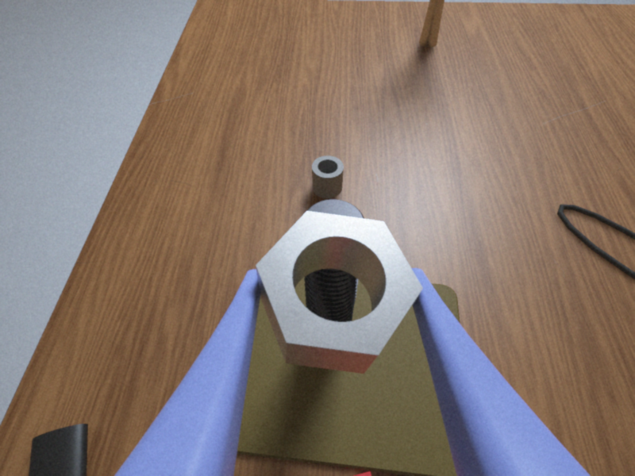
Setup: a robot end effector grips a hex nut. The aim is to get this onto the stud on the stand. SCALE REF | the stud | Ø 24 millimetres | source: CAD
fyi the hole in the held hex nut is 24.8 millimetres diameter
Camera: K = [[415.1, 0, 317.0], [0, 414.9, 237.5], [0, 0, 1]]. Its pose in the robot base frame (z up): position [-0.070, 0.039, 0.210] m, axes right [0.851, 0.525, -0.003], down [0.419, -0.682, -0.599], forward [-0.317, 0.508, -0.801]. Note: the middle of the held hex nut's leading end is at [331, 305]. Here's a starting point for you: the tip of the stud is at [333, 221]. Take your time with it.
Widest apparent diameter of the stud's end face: 59 px
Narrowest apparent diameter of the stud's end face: 46 px
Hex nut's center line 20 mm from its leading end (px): [339, 277]
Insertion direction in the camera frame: [0.00, 0.60, 0.80]
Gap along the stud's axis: 4 mm
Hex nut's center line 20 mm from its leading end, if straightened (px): [333, 269]
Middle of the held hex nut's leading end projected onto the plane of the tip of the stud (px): [331, 311]
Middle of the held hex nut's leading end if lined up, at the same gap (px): [334, 214]

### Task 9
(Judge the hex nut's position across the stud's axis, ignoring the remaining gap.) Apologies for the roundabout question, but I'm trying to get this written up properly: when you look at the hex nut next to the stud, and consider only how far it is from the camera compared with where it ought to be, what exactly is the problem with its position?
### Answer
It's too close to the camera

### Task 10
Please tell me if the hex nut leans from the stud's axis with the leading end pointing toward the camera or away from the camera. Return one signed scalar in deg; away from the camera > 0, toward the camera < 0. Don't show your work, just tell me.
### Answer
6

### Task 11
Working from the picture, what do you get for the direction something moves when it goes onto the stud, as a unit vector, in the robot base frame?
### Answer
[0.00, 0.00, -1.00]

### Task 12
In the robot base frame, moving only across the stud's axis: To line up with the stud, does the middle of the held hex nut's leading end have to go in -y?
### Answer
No

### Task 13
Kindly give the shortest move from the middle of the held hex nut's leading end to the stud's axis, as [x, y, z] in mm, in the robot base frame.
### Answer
[-17.5, 31.5, 0.0]

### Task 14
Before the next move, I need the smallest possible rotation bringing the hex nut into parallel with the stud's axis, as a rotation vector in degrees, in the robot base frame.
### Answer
[-3, -7, 0]

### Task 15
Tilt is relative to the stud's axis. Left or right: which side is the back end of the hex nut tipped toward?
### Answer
Right

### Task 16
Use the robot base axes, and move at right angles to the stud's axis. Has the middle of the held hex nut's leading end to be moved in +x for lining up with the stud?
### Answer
No
